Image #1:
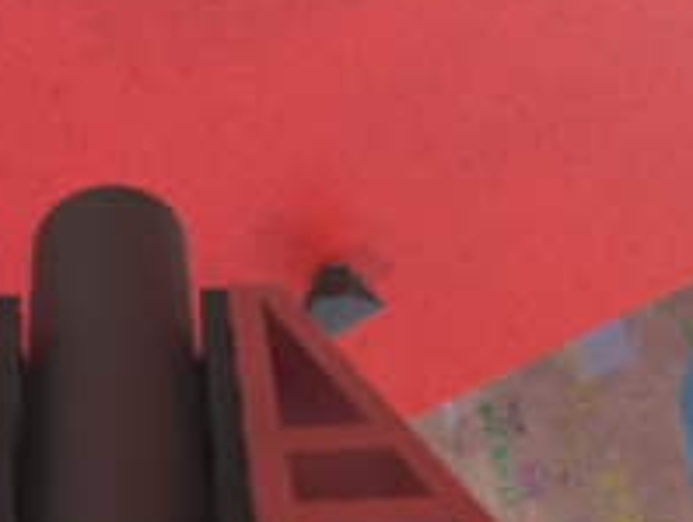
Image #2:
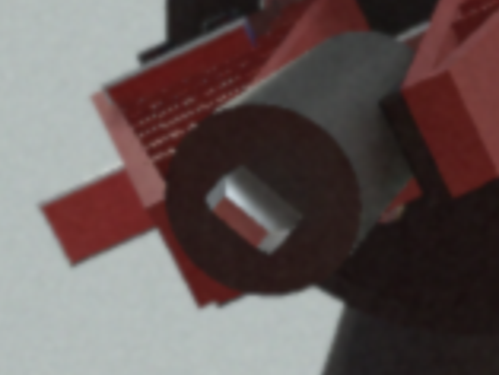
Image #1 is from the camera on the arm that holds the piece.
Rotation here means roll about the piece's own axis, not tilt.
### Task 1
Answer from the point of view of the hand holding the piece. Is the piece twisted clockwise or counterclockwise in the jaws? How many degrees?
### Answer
clockwise, 24°

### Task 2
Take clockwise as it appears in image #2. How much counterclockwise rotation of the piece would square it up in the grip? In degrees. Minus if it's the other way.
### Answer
-24

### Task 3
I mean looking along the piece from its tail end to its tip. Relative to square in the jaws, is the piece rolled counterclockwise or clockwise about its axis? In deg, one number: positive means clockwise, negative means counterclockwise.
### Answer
24

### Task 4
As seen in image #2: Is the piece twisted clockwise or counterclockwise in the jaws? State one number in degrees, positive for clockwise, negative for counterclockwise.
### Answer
-24
